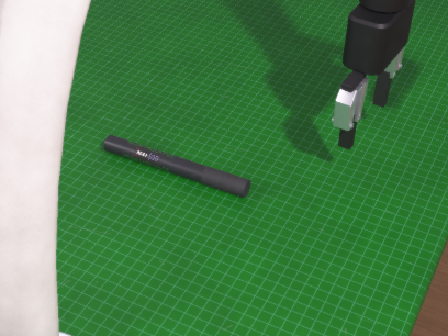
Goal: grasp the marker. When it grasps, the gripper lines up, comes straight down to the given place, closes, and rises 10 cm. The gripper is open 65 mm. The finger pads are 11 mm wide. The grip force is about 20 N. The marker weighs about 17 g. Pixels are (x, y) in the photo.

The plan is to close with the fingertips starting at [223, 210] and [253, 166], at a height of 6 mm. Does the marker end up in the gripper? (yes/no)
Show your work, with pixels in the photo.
Way in: clear.
The fingers overlap it by 10 mm from their tips.
Width at the pads: 15 mm
Once gripped, the pads press on it head-on.
Weight: about 17 g
Center of mass: [175, 165], 62 mm horizontally from the middle of where it's gripped
The pads can hold that.
Answer: yes
